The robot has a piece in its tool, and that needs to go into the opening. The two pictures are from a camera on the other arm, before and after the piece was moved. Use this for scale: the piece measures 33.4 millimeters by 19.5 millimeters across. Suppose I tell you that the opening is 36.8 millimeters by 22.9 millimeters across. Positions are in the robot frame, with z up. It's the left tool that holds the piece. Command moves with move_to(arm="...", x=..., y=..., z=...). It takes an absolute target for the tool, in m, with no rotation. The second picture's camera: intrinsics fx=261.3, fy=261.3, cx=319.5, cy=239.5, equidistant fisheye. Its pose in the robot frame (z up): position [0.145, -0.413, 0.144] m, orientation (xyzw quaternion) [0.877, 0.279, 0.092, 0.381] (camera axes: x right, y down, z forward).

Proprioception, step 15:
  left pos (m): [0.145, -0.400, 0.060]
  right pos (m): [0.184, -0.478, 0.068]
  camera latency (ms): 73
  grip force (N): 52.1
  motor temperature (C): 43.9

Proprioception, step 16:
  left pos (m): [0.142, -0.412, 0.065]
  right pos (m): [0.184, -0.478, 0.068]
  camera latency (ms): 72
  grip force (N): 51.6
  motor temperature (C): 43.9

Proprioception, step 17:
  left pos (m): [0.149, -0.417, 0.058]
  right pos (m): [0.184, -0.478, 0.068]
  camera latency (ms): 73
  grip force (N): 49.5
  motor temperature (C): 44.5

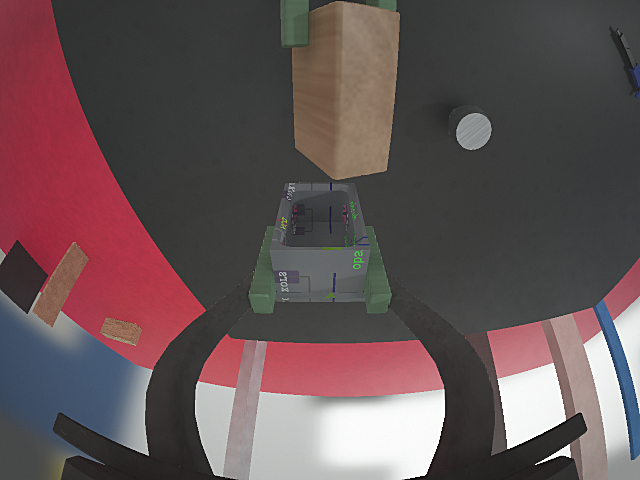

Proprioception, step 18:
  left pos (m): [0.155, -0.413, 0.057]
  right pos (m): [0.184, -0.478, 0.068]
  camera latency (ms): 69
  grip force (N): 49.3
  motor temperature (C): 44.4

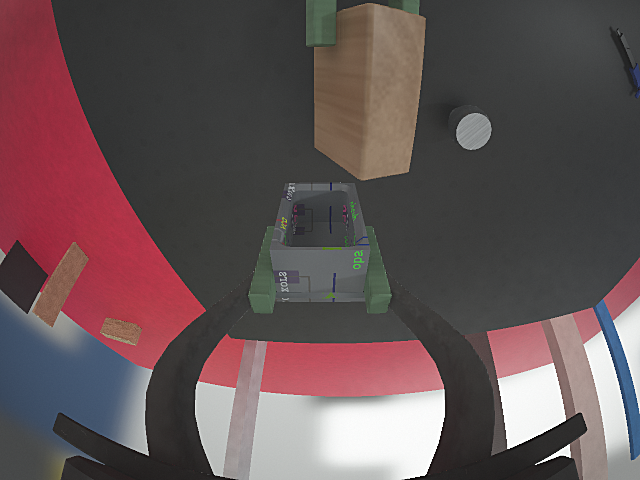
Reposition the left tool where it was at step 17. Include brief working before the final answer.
Now at [0.155, -0.413, 0.057]
Move by [-0.006, -0.004, 0.001]
x: 0.155 - 0.006 = 0.149
y: -0.413 - 0.004 = -0.417
z: 0.057 + 0.001 = 0.058
Final answer: move_to(arm="left", x=0.149, y=-0.417, z=0.058)
